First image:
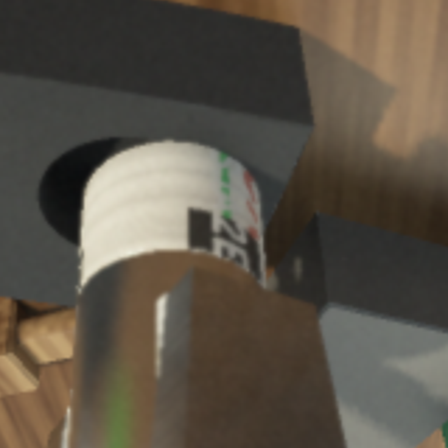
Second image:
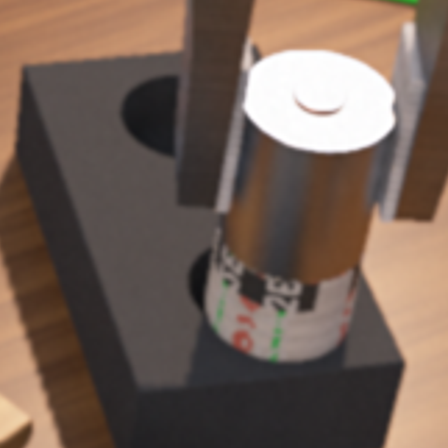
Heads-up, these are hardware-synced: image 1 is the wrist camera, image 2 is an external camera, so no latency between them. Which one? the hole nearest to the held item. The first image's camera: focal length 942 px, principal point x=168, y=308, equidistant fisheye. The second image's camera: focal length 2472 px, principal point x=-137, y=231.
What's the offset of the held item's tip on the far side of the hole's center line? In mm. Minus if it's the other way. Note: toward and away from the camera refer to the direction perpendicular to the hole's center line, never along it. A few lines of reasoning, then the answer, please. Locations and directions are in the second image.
The second image: tip at x=276, y=311, hole at x=259, y=287
The first image: tip at x=171, y=202, hole at x=126, y=201
Let g be the gap along the axis, d the offset away from the second image's camera, and s the offset to the right in the second image
s ≈ 3.9 mm
In the second image it looks -3.6 mm out along the axis: 0.73 g + 0.68 d = -3.6
In the first image it looks 0.0 mm out along the axis: 0.74 g - 0.38 d - 0.56 s = 0.0
Solving: g = 0.2 mm, d = -5.5 mm
=> -5.5
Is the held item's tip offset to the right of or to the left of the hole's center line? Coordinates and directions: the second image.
Right
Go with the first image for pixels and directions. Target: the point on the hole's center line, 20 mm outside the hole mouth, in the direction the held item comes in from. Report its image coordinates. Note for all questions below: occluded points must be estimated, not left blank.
x=122, y=310
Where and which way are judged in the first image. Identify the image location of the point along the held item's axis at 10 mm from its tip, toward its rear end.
x=171, y=255
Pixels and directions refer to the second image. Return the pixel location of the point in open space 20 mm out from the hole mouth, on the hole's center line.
x=274, y=206
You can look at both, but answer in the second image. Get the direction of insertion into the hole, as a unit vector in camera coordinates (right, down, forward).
[-0.03, 0.74, 0.68]
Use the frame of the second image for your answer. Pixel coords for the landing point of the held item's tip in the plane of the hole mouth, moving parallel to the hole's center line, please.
x=276, y=311
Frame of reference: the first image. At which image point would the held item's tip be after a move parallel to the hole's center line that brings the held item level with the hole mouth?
x=171, y=201
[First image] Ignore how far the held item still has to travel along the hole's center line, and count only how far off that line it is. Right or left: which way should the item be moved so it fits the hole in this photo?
left
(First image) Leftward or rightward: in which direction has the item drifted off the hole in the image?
Rightward
